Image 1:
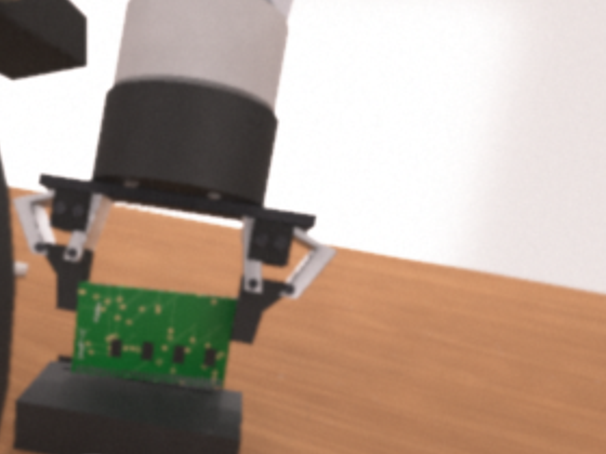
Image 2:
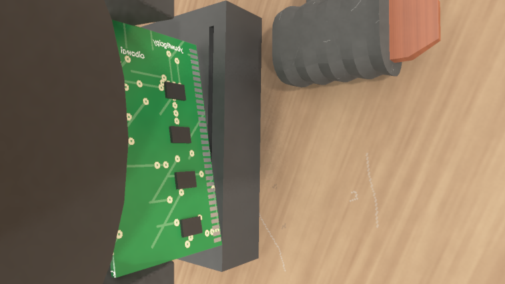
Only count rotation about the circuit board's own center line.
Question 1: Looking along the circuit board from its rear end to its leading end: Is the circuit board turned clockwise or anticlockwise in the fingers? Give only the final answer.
anticlockwise
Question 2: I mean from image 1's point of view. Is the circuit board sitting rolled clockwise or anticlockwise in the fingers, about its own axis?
anticlockwise
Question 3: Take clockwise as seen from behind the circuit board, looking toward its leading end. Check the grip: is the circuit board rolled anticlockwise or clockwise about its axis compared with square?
anticlockwise
